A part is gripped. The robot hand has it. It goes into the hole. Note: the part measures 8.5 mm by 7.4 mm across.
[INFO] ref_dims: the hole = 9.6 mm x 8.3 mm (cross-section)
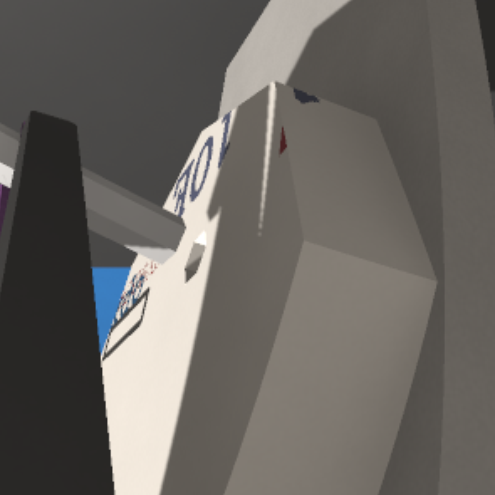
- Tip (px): [172, 241]
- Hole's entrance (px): [195, 256]
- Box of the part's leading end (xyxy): [160, 219, 185, 263]
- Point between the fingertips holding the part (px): [34, 148]
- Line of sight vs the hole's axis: 75 degrees
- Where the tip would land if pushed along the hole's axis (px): [201, 250]

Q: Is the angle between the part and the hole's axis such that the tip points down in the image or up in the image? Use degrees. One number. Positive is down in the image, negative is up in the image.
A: 7

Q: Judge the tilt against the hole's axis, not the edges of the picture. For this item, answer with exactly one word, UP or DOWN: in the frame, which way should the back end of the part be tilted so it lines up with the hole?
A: DOWN

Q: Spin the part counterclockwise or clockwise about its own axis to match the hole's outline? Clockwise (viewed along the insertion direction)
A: Clockwise

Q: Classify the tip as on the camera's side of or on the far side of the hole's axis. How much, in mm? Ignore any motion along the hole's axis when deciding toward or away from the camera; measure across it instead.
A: Camera's side, 2.3 mm
